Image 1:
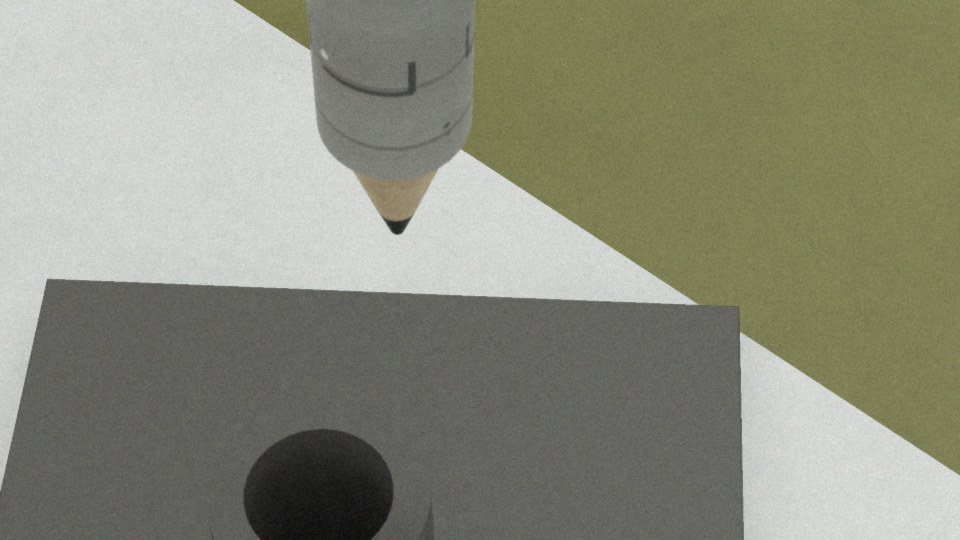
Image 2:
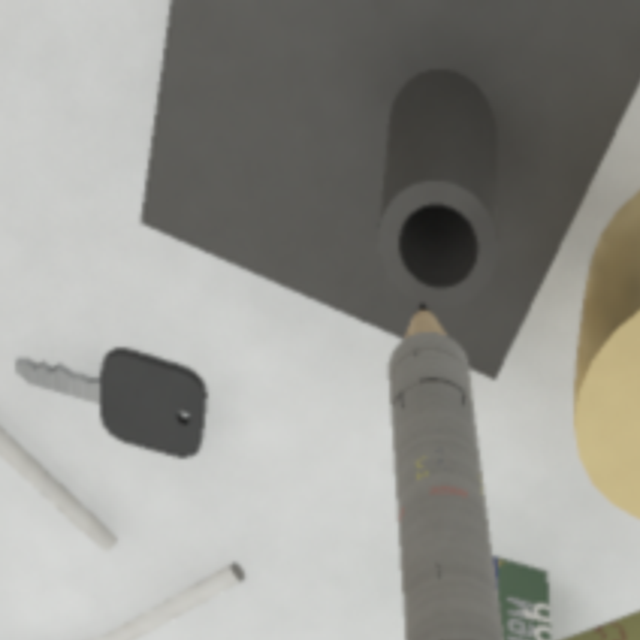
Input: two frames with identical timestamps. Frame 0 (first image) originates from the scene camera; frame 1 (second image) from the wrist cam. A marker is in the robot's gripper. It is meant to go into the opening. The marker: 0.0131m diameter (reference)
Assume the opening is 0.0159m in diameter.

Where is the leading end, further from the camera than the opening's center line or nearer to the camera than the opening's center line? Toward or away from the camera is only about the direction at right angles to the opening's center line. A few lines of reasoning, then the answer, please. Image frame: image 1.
Image 1: leading end at [397, 229], opening at [318, 493]
Image 2: leading end at [422, 306], opening at [438, 247]
Let g be the gap along the axis, d the offset away from image 1's camera, and s the offset to the right in image 1
s ≈ 10.6 mm
In image 1 it looks 22.7 mm out along the axis: 0.5 g + 0.87 d - 0.04 s = 22.7
In image 2 it looks -2.3 mm across the axis (right is positive): -0.99 d + 0.15 s = -2.3
Solving: g = 39.4 mm, d = 3.9 mm
=> Further
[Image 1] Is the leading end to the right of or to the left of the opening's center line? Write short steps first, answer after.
Leading end at [397, 229], opening at [318, 493]
Gap along the axis ≈ 39.5 mm
Pushed straight in, it lands at [413, 449]
Its miss has a component of 99.4 px to the right
Scale that way ≈ 9.41 px/mm
Offset = 99.4 / 9.41 = 10.6 mm
=> Right
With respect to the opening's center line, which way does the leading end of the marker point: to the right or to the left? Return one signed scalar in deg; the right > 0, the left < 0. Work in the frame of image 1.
-1
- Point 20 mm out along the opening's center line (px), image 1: [303, 392]
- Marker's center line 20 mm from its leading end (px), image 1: [393, 100]
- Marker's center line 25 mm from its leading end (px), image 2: [431, 399]
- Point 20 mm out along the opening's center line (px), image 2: [436, 306]
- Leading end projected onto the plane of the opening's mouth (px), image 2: [428, 184]
